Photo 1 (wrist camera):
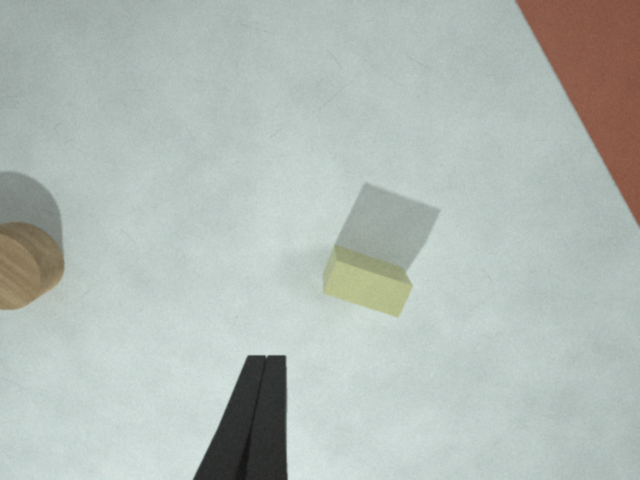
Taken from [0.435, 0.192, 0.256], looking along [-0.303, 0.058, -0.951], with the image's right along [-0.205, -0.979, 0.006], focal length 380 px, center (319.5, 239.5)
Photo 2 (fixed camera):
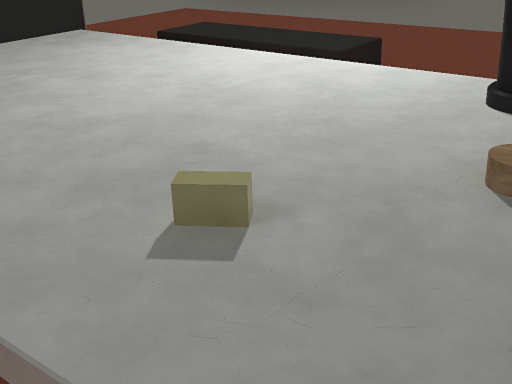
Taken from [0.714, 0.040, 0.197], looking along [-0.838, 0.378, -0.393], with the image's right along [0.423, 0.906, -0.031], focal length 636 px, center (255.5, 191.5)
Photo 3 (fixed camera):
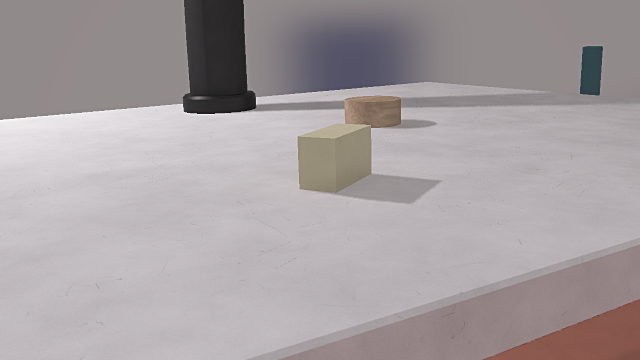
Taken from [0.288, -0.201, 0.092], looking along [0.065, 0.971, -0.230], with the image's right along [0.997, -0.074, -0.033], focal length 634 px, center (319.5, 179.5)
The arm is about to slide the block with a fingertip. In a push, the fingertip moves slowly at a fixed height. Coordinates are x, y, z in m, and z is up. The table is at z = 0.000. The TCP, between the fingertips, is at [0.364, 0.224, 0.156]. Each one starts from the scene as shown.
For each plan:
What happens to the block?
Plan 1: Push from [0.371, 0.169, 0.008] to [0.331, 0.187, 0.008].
It slides, and turns counterclockwise by about 25° (seen from above).
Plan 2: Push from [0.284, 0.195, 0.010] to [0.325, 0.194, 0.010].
It slides, and turns clockwise by about 25° (seen from above).
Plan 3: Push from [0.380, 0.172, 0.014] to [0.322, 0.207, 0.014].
It slides, and turns counterclockwise by about 55° (seen from above).
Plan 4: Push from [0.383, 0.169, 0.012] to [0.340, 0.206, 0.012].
It slides, and turns counterclockwise by about 30° (seen from above).
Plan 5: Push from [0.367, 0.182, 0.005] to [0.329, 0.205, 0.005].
It slides, and turns counterclockwise by about 45° (seen from above).
